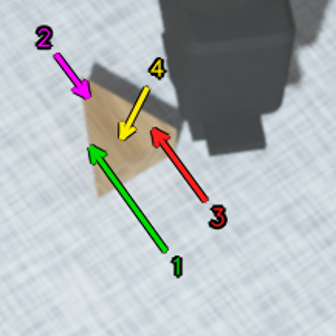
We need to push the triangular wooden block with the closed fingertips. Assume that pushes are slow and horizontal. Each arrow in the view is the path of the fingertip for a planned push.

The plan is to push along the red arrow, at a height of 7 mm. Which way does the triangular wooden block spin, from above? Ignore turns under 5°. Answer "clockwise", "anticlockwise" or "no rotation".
anticlockwise
